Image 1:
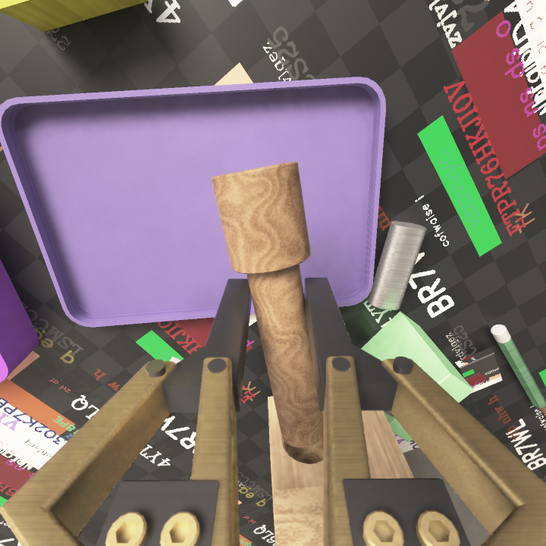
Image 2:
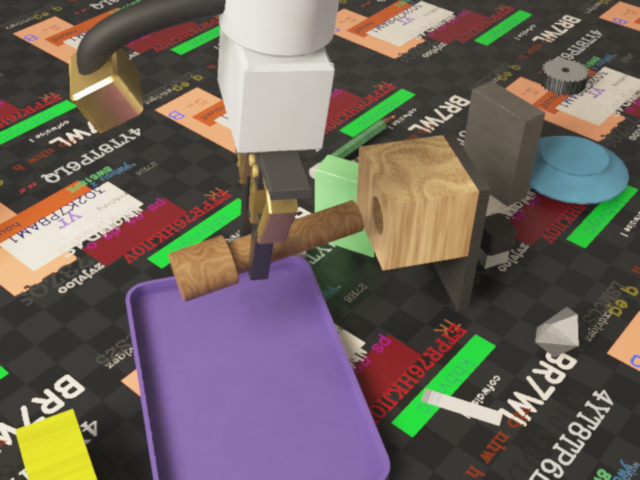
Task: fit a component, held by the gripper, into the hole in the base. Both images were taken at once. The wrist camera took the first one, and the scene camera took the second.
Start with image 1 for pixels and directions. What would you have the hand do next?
Tilt the component's back end 9 degrees right and 4 degrees to the near side, pivoting on its tip. Move the component 2.1 mm right and 5.9 mm to the far side. Then guide it straight in.
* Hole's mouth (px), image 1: [307, 439]
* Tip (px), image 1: [303, 429]
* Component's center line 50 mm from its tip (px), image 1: [283, 326]
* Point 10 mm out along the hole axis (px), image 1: [308, 423]
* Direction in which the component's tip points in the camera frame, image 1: [0.18, 0.93, 0.32]
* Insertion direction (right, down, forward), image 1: [0.03, 0.91, 0.41]
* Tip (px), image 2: [356, 215]
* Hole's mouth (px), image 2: [377, 216]
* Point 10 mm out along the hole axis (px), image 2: [360, 218]
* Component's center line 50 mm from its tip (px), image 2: [275, 243]
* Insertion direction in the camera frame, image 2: [0.97, -0.15, 0.19]
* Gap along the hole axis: 13.5 mm
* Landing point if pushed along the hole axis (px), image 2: [379, 212]
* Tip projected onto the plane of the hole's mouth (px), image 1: [302, 450]
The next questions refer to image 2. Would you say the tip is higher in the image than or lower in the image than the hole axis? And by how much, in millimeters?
Higher, 2.1 mm
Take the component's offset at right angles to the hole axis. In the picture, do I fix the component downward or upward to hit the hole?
Fix it downward in the picture.
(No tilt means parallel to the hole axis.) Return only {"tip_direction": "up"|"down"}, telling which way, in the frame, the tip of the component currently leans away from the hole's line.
{"tip_direction": "up"}
